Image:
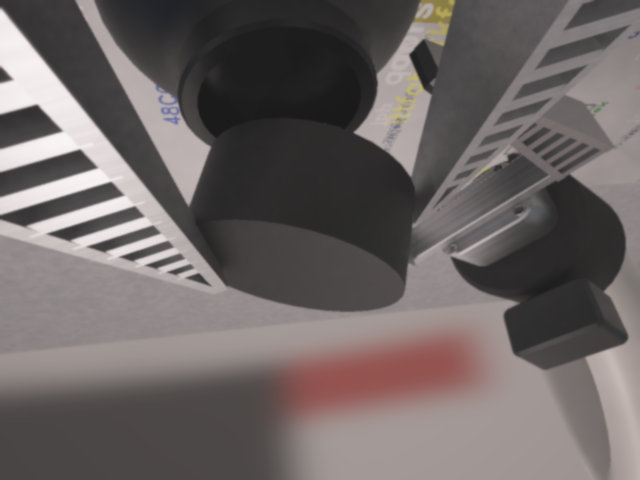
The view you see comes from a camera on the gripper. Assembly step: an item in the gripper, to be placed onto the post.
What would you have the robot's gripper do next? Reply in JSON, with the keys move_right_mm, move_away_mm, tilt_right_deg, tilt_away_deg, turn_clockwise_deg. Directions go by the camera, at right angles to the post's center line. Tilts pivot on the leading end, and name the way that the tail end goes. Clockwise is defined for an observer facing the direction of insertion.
{"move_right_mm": -4.9, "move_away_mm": -15.2, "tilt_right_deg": 19, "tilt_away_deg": 2, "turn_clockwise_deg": 0}

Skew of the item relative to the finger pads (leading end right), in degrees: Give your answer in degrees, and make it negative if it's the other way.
31
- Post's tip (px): (281, 107)
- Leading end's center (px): (310, 188)
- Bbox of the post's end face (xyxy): [182, 26, 374, 162]
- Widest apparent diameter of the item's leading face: 211 px
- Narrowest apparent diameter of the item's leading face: 110 px
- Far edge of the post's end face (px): (290, 161)
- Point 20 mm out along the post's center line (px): (289, 168)
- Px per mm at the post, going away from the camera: 2.5
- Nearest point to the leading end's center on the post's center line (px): (288, 161)
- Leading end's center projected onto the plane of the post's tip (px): (302, 138)
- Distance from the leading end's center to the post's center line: 16.0 mm
